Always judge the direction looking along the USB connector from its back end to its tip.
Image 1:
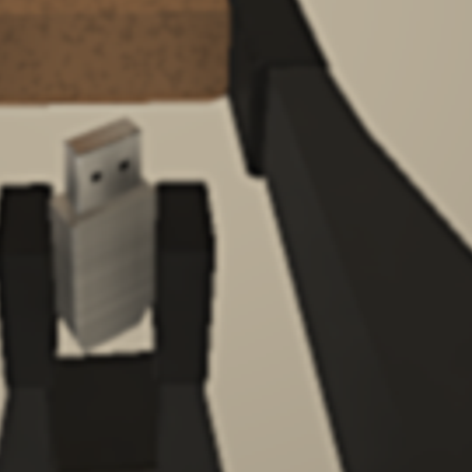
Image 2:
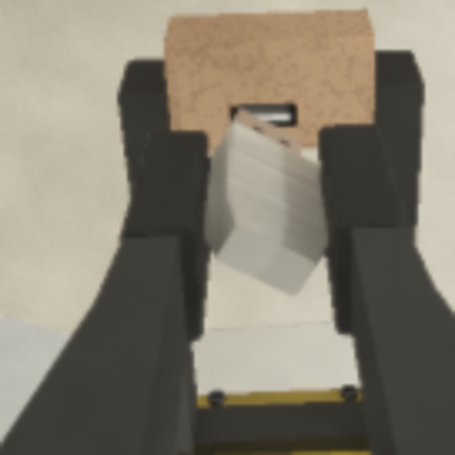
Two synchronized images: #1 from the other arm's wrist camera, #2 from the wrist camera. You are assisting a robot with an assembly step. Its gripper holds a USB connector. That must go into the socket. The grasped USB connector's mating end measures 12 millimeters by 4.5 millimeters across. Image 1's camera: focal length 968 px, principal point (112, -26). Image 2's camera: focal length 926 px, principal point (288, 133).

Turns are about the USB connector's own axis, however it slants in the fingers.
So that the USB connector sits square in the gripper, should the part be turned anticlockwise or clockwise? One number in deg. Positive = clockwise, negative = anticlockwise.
-31

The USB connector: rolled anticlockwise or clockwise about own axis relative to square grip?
clockwise

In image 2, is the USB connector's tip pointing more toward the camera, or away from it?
away
